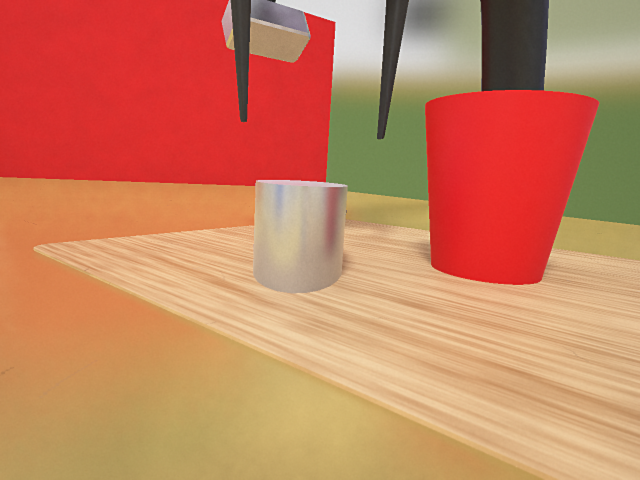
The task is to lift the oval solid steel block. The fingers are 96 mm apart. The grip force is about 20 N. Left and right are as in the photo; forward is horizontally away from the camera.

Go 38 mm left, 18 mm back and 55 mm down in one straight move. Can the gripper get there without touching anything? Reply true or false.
true
